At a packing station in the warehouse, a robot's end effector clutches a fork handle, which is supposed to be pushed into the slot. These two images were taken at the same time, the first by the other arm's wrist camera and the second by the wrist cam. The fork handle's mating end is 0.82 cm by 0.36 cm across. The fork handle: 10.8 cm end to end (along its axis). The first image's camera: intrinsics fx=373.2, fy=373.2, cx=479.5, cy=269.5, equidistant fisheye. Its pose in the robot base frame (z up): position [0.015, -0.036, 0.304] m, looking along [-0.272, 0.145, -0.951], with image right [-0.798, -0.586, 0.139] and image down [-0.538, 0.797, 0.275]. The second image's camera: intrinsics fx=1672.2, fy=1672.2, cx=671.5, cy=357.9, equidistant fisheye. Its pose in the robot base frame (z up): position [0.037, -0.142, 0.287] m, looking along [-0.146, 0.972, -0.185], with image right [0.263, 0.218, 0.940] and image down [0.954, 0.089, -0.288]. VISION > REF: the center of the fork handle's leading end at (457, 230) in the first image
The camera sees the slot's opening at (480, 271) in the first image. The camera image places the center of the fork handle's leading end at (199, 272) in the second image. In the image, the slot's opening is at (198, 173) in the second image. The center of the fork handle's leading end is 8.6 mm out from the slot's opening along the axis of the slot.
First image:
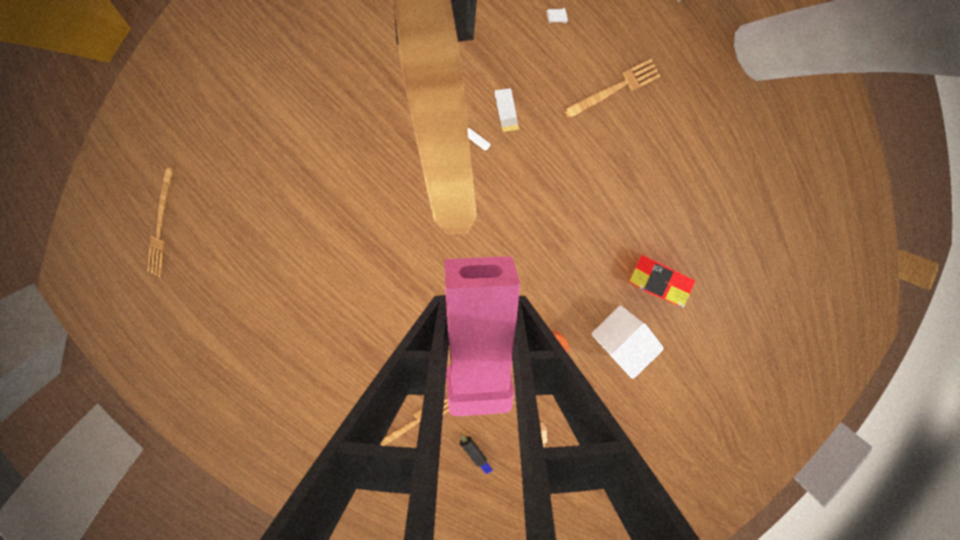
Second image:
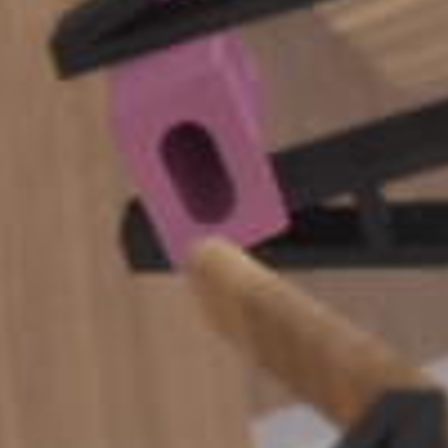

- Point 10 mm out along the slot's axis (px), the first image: (481, 229)
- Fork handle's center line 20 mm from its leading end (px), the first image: (444, 149)
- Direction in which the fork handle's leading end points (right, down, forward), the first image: [0.06, 0.57, 0.82]
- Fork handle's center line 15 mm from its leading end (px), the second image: (281, 332)
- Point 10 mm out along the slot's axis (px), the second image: (205, 213)
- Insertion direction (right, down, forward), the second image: [-0.32, -0.40, 0.86]
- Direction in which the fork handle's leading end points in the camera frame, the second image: [-0.62, -0.32, 0.72]
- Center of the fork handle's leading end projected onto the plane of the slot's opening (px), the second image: (192, 235)
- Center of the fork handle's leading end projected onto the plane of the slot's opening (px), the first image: (458, 265)
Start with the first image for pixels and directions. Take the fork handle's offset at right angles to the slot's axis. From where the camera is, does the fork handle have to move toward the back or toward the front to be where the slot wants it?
front
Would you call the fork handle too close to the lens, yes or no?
No
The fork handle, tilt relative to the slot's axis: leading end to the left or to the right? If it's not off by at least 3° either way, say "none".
Right
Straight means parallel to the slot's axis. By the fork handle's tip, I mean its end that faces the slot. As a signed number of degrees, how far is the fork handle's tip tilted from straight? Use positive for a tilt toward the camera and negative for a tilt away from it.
-19°
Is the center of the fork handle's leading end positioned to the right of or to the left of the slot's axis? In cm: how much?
0.47 cm left
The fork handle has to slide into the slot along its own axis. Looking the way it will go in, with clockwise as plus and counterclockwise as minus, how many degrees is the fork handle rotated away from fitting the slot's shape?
+7°
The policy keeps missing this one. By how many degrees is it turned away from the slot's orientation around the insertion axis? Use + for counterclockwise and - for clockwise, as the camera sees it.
-7°
